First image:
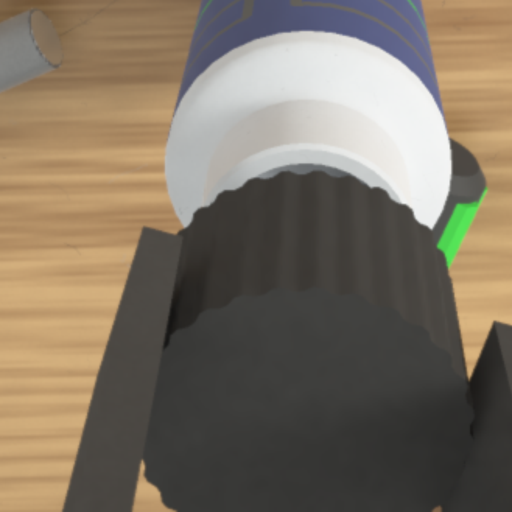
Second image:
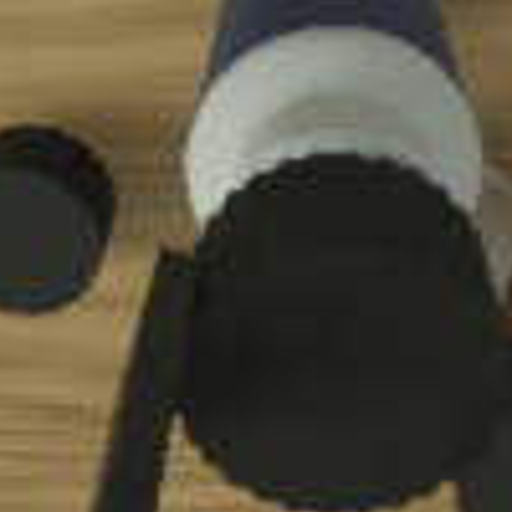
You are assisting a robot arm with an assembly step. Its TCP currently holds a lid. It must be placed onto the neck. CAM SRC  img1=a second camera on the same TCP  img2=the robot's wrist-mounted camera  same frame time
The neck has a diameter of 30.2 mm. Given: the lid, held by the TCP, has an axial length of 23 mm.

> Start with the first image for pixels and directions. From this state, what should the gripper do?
It's lined up and straight, so slide it straight on.
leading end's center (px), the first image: x=305, y=298
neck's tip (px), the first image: x=306, y=242
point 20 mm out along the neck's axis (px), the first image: x=304, y=339
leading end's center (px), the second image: x=338, y=284
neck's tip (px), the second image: x=337, y=233
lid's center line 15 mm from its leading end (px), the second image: x=341, y=352
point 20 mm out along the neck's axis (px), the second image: x=340, y=313
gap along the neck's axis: 12.7 mm
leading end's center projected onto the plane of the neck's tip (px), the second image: x=336, y=236
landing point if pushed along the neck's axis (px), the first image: x=306, y=239
